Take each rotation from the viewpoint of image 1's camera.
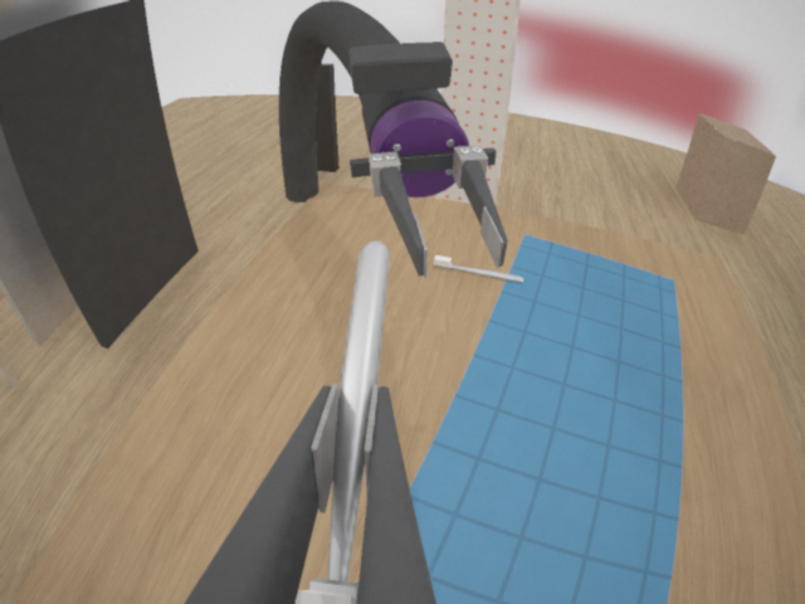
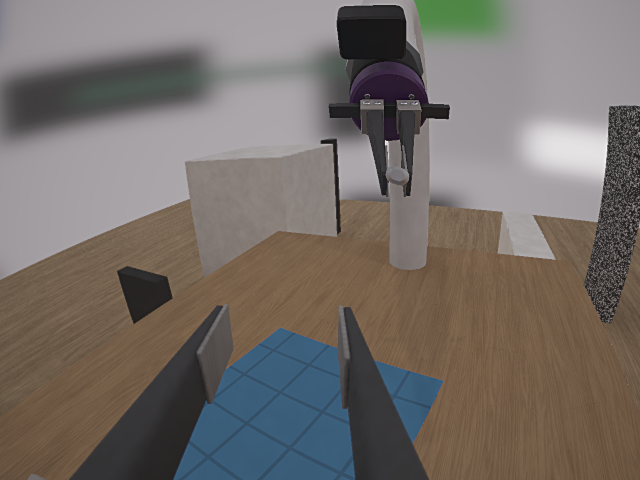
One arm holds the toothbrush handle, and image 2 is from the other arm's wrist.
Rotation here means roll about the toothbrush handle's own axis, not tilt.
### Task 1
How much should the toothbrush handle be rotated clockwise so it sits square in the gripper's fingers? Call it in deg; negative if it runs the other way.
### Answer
17
